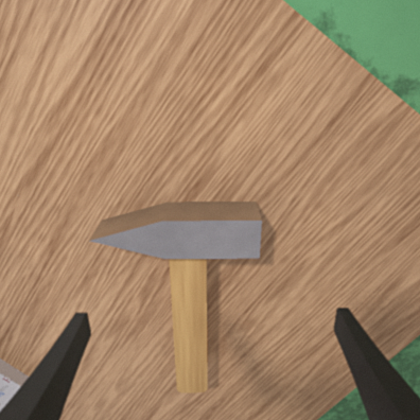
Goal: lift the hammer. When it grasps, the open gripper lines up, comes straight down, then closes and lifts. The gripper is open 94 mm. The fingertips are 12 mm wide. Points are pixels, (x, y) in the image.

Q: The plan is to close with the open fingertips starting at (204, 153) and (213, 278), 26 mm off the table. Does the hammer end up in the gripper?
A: Yes.
